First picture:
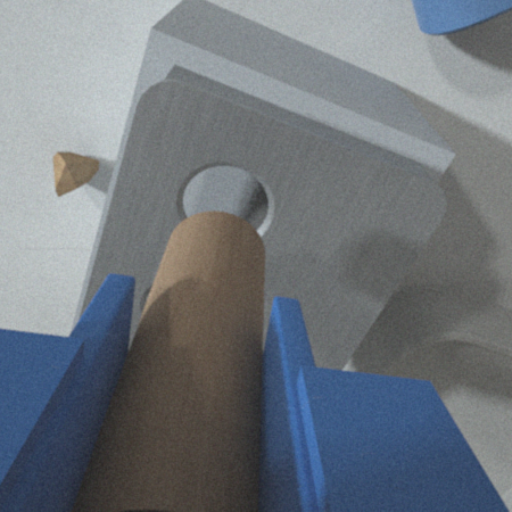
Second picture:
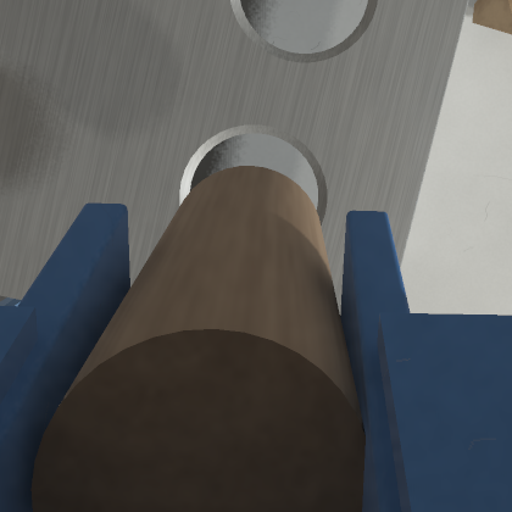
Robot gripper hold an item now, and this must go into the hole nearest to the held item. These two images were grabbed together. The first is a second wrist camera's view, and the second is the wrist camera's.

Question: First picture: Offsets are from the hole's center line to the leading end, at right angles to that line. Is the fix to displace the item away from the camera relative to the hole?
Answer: Yes

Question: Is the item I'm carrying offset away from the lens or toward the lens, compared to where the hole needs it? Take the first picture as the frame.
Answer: It's offset toward the lens.

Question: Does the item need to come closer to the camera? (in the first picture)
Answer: No.
